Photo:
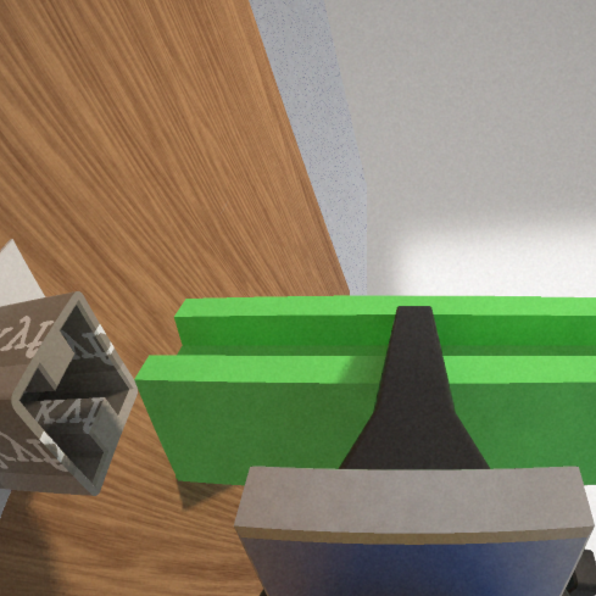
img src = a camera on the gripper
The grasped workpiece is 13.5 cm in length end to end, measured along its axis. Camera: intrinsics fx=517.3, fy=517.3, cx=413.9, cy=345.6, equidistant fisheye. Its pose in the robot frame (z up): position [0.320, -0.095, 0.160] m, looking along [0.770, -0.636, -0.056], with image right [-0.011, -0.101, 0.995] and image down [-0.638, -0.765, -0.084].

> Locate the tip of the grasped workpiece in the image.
[179, 388]

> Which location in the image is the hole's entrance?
[83, 394]

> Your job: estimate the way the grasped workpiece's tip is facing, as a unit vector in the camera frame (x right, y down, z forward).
[-1.00, 0.00, 0.00]

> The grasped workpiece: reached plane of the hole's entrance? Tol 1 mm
No

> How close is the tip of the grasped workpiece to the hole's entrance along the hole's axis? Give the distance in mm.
34.1 mm

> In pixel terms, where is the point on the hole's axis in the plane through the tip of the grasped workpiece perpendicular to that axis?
[176, 388]

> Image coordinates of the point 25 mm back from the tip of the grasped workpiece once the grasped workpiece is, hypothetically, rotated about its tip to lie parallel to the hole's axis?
[262, 382]

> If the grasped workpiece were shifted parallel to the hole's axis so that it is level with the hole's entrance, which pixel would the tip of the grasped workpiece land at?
[87, 394]

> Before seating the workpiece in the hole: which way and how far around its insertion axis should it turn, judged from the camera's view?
counterclockwise 8°

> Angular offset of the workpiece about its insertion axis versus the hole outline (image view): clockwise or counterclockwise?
clockwise

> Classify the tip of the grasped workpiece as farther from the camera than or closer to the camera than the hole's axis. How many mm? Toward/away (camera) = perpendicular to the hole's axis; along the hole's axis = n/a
1.8 mm farther

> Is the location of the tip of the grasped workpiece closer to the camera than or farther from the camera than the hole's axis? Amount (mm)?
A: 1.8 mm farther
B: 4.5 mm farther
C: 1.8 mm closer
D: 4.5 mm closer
A

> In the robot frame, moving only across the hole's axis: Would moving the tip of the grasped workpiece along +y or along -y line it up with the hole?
+y

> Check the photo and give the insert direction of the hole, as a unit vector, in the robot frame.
[0.00, 0.00, -1.00]

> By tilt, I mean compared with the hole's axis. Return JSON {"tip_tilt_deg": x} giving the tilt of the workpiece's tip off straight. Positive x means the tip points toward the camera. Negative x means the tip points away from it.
{"tip_tilt_deg": 3}

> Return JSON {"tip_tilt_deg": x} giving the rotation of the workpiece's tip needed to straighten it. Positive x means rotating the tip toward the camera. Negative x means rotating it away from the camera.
{"tip_tilt_deg": -3}

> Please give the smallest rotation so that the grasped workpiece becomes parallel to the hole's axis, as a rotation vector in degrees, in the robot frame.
[-6, 1, 0]

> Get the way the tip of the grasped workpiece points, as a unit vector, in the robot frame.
[0.01, 0.10, -0.99]

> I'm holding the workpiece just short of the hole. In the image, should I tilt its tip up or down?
Down

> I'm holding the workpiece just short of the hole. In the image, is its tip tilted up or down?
Up
